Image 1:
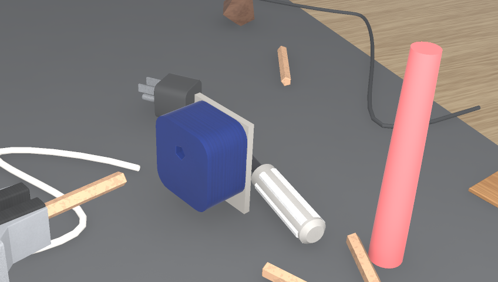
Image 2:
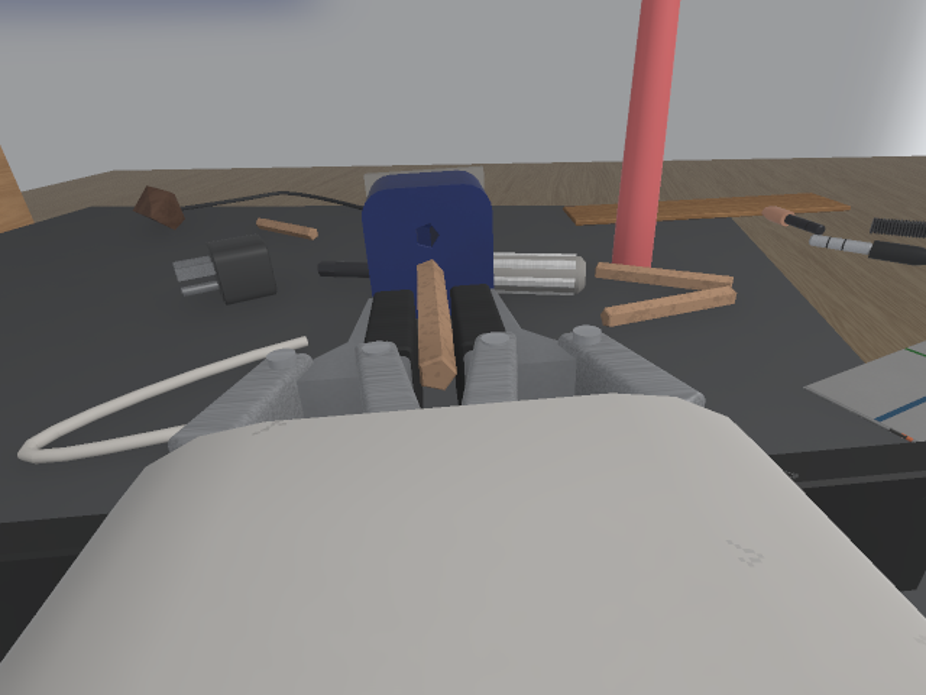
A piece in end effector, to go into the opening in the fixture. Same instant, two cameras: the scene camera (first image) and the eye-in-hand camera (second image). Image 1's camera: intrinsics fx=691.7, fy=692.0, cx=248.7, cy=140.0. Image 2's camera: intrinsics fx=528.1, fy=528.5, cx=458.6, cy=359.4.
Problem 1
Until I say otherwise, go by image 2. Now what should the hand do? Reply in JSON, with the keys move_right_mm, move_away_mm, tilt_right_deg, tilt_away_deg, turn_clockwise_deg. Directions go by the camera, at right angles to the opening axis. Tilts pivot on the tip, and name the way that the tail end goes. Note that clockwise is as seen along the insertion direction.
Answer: {"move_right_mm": 0.1, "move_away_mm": -0.2, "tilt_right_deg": 0, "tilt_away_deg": 0, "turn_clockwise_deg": 0}
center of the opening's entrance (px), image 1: (179, 152)
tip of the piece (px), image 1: (122, 177)
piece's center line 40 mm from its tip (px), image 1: (59, 205)
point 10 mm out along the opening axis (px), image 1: (166, 158)
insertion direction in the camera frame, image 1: [0.73, -0.34, 0.59]
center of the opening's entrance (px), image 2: (426, 236)
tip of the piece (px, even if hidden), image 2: (429, 271)
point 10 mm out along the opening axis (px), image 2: (427, 243)
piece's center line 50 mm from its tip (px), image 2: (434, 342)
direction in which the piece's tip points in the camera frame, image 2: [-0.08, -0.48, 0.87]
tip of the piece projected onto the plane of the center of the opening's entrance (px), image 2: (426, 236)
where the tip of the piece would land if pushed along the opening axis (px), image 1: (179, 152)
